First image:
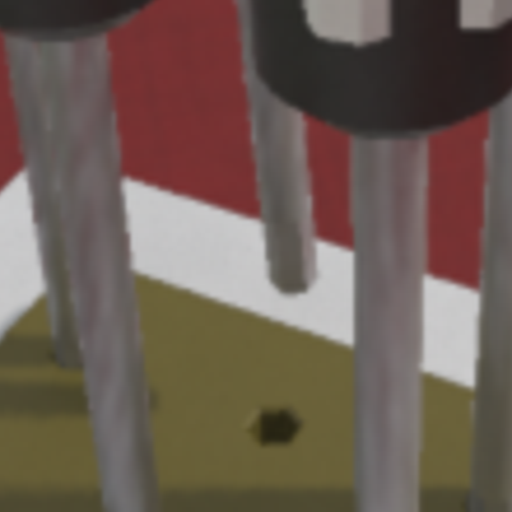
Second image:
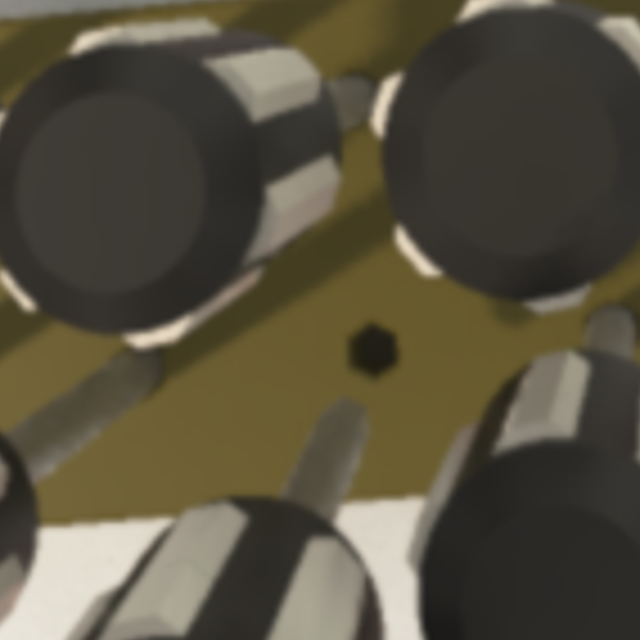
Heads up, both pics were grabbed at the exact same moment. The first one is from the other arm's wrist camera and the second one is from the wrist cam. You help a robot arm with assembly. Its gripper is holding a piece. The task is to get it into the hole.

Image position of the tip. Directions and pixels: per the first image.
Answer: x=294, y=282

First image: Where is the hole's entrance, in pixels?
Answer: x=273, y=424

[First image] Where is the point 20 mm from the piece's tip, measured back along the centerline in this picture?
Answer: x=277, y=128

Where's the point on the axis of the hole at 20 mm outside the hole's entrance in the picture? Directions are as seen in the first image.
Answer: x=267, y=290

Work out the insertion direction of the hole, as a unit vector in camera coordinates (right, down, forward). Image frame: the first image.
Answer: [0.02, 0.81, 0.59]

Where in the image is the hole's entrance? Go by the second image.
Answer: x=374, y=350

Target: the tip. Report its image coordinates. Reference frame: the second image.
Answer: x=345, y=422

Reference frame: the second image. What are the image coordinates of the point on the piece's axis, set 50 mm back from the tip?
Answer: x=295, y=535

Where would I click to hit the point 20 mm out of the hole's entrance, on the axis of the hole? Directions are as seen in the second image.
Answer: x=349, y=381

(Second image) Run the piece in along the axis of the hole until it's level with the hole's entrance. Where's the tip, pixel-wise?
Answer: x=369, y=391

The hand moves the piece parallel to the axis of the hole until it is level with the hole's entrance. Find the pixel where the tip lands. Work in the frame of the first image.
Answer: x=298, y=402

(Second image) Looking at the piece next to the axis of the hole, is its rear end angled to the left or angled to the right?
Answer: Right

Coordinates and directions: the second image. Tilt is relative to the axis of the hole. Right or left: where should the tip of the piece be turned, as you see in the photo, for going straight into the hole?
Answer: right

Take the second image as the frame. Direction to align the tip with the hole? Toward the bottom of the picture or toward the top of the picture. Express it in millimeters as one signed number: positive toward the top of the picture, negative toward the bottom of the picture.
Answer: 4.2

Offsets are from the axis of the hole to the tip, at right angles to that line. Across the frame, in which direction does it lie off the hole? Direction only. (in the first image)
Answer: right
